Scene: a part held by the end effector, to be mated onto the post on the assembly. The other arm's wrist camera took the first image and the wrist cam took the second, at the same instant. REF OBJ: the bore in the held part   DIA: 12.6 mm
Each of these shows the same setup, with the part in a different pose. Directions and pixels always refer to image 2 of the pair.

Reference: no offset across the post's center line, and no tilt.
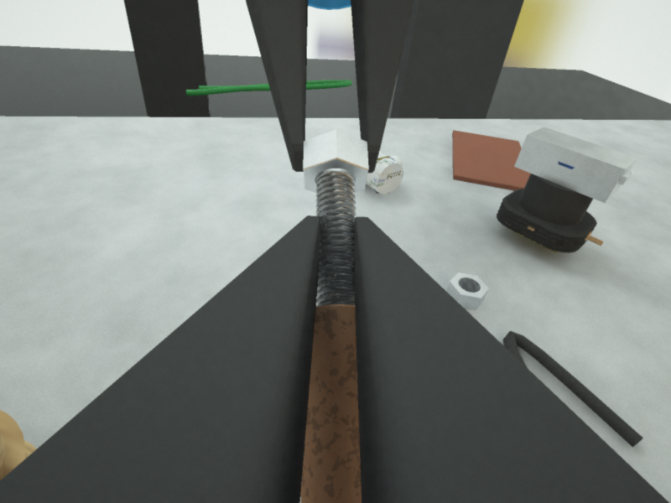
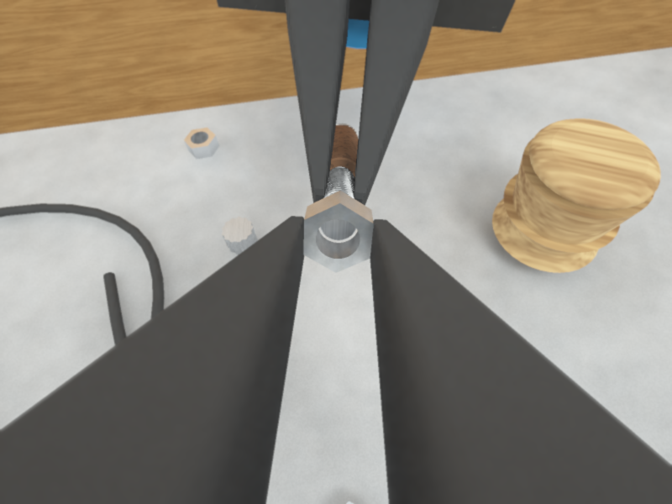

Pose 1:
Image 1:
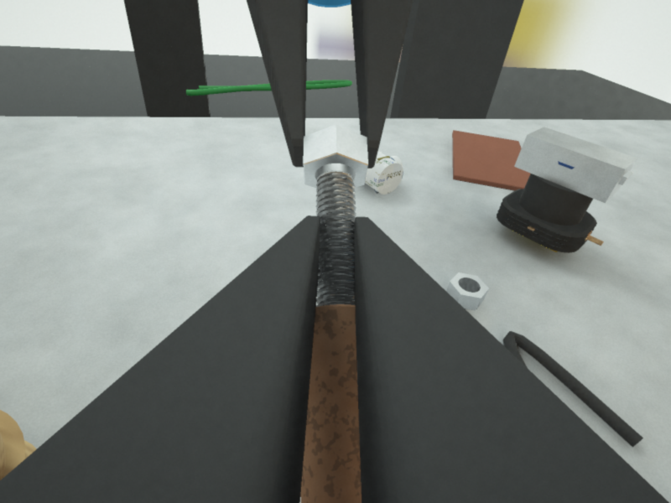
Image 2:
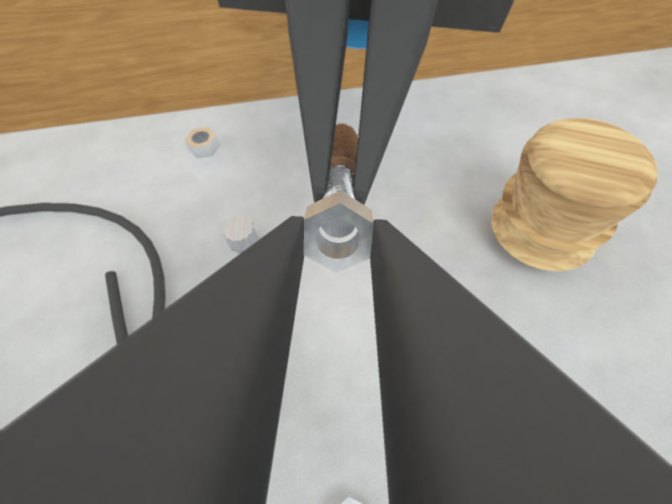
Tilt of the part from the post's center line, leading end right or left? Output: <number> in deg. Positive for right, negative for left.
0.0

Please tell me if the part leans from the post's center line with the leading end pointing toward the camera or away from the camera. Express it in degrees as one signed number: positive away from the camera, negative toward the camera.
0.1

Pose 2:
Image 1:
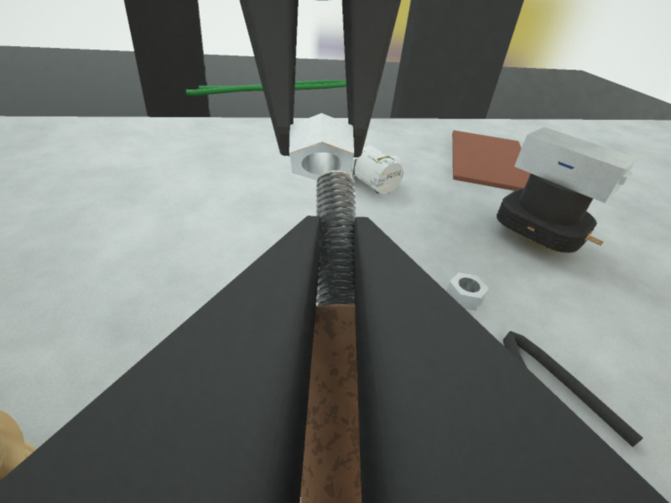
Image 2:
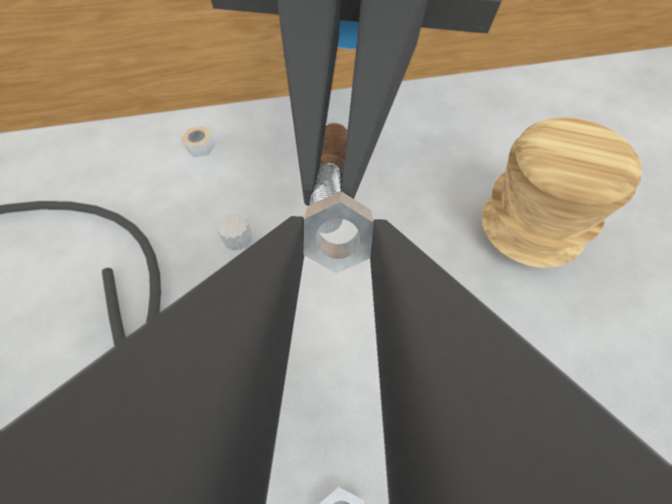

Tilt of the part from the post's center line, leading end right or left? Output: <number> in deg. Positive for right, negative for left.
-0.2

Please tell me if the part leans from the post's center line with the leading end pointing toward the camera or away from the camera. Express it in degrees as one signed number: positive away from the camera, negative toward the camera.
2.6

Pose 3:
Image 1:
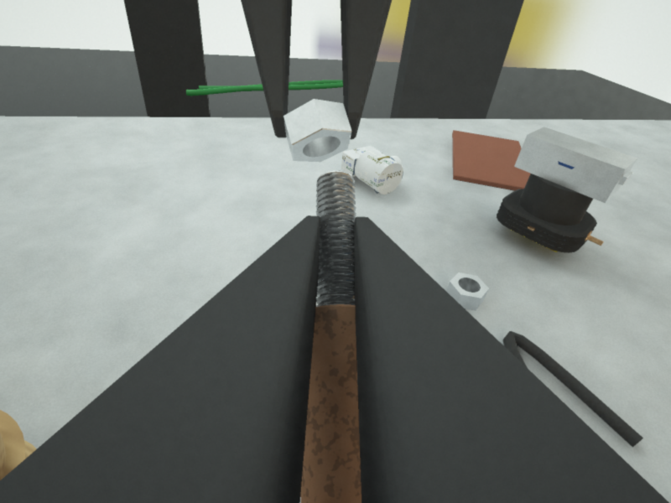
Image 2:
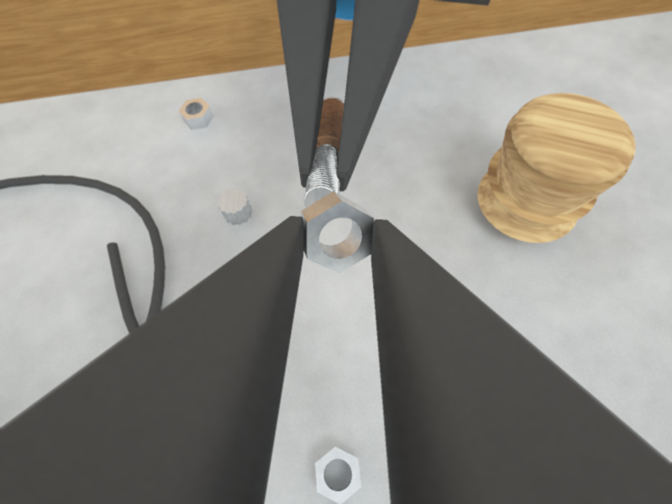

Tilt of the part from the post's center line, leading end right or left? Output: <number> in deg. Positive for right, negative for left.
-14.5

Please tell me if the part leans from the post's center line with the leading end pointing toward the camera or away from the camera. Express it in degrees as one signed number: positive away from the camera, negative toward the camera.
11.0
